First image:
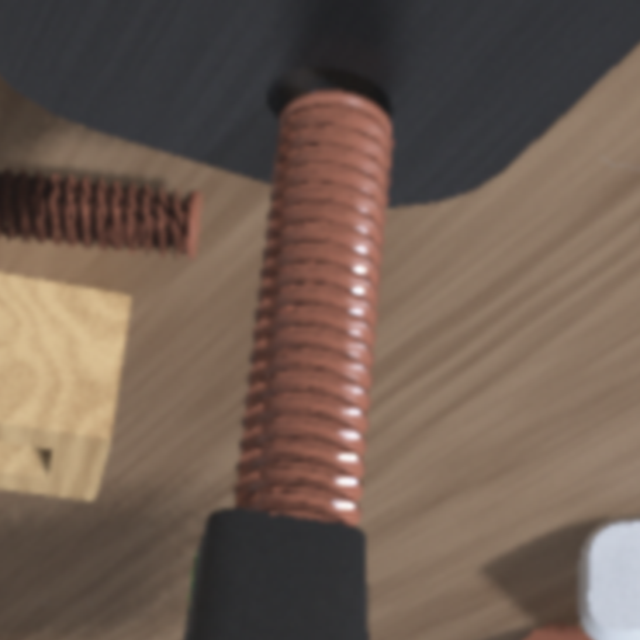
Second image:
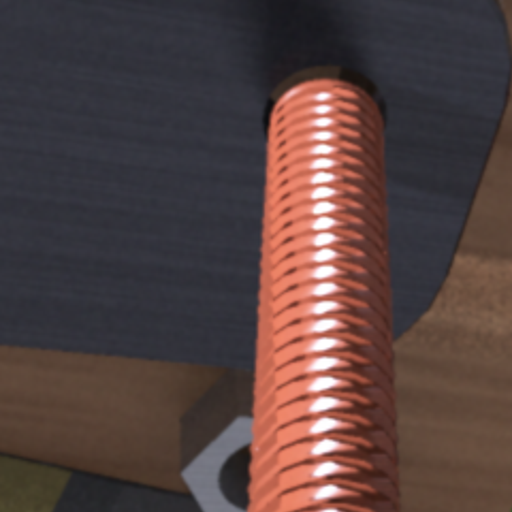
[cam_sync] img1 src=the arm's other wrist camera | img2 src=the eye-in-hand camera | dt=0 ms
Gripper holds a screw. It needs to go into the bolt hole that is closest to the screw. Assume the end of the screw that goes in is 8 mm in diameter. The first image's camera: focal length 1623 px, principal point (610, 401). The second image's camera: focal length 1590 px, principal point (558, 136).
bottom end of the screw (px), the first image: (336, 124)
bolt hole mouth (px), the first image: (329, 104)
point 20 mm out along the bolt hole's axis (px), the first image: (304, 362)
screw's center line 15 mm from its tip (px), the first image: (317, 306)
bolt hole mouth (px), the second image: (325, 118)
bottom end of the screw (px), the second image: (326, 123)
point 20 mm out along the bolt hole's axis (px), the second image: (354, 295)
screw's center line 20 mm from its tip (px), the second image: (325, 309)
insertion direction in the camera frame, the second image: [-0.21, -0.55, 0.81]
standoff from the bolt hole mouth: 1.6 mm
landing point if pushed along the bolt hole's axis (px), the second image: (324, 111)
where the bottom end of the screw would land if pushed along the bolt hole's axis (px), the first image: (338, 105)
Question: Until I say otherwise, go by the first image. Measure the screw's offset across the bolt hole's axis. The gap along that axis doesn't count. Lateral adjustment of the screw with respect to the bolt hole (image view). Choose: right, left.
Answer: Left
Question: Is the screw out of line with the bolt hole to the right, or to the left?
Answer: right
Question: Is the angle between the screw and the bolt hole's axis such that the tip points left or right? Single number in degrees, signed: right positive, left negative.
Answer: 0
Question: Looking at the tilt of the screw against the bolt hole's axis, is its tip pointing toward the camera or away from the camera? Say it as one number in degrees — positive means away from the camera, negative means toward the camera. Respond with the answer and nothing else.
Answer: 5
